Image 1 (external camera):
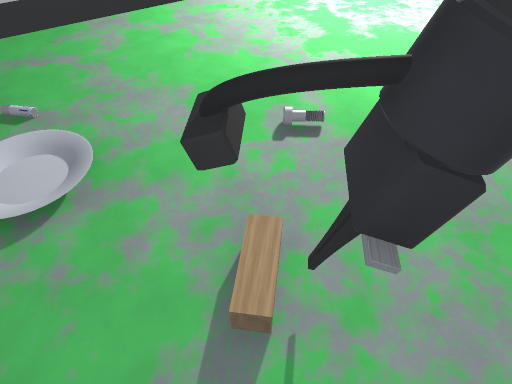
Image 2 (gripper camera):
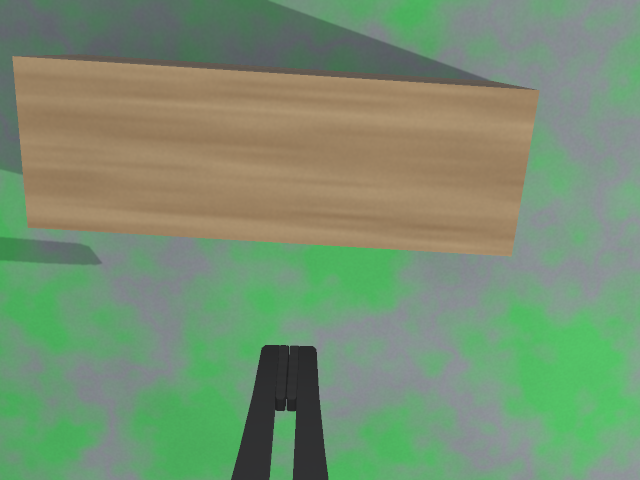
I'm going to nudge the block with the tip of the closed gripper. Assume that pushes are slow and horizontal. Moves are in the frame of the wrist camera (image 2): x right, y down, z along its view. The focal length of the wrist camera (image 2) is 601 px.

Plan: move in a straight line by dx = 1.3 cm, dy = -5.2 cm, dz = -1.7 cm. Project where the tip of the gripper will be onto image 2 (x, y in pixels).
(351, 100)

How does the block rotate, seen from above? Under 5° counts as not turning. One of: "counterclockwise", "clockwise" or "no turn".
counterclockwise
